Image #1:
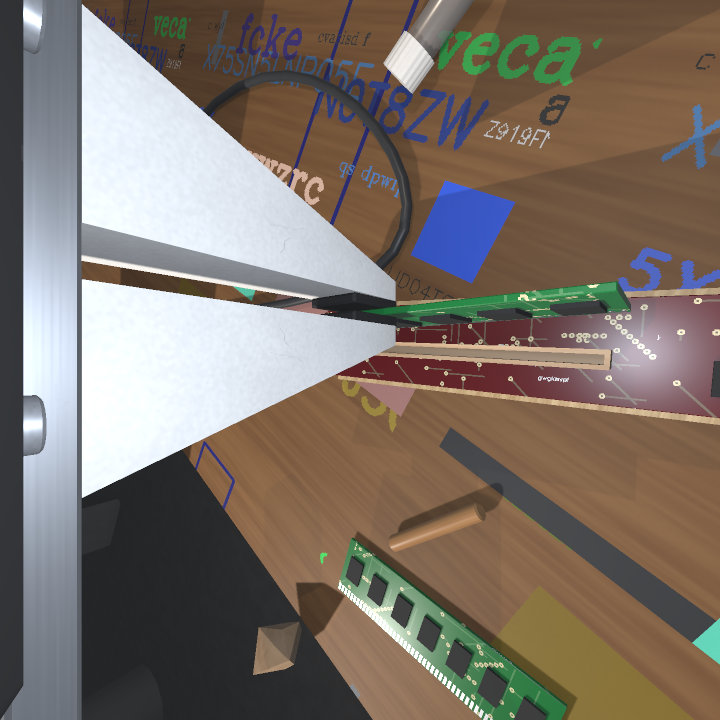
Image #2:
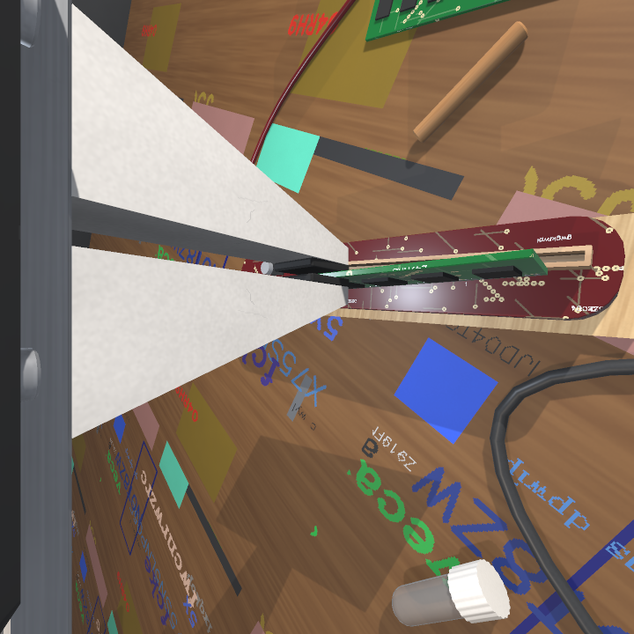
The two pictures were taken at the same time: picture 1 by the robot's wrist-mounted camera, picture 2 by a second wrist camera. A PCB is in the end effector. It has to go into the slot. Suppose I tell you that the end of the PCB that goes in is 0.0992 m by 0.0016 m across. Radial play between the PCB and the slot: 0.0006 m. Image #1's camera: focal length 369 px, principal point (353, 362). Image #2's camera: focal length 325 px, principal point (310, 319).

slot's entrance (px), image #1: (425, 350)
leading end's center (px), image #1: (426, 323)
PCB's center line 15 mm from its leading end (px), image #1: (398, 319)
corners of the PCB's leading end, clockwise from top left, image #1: (317, 329), (616, 305), (616, 312), (317, 334)
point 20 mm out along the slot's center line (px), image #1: (394, 350)
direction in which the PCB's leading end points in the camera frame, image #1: [0.64, 0.00, 0.76]
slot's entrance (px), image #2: (403, 265)
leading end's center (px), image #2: (371, 285)
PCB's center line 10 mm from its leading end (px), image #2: (355, 282)
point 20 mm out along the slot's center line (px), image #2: (374, 256)
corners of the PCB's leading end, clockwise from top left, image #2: (276, 290), (535, 269), (535, 276), (276, 294)
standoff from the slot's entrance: 11.8 mm
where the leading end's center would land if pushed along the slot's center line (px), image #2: (388, 288)
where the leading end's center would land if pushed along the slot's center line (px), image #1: (442, 325)
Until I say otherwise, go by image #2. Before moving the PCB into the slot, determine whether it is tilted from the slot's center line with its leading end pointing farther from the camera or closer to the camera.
farther
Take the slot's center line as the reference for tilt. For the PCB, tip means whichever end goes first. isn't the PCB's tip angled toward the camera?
no
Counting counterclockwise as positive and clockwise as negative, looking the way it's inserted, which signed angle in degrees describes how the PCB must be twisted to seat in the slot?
-4°
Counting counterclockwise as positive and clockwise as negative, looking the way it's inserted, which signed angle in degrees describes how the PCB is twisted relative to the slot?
4°
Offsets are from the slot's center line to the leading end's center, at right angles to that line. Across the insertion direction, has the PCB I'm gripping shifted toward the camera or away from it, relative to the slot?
It has shifted away from the camera.
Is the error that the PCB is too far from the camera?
Yes
